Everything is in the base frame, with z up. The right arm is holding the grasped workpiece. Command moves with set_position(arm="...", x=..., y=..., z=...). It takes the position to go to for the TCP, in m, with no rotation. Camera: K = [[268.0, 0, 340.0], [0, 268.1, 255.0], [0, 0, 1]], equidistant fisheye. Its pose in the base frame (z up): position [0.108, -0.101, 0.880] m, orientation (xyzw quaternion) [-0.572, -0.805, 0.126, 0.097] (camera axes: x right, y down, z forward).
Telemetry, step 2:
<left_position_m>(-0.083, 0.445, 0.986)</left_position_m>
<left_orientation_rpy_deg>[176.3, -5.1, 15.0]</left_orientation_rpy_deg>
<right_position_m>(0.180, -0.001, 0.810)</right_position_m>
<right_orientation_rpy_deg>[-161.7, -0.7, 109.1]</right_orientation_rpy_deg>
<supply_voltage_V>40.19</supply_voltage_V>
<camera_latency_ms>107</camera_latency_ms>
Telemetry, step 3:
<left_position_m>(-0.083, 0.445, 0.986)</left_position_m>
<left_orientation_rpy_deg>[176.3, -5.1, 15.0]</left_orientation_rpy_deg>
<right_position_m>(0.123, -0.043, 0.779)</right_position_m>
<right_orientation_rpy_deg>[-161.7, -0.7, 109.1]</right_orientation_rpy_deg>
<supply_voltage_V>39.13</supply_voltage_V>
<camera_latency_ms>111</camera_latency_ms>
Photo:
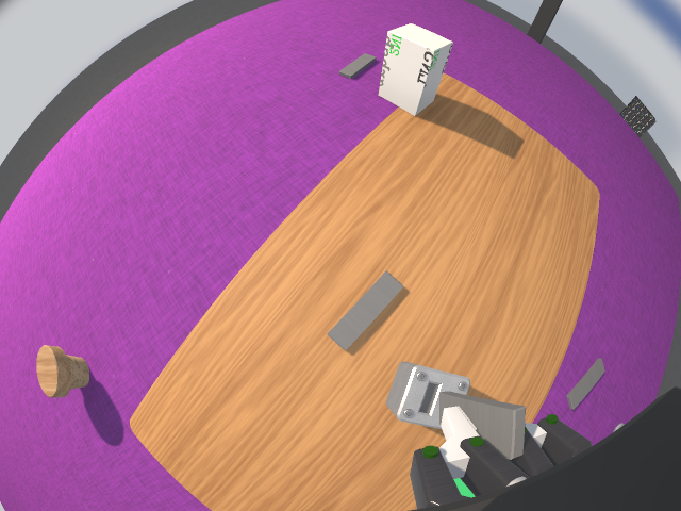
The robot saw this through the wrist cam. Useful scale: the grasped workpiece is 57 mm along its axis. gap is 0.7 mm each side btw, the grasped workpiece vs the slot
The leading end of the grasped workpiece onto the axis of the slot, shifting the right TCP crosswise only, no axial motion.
set_position(arm="right", x=0.123, y=-0.043, z=0.779)
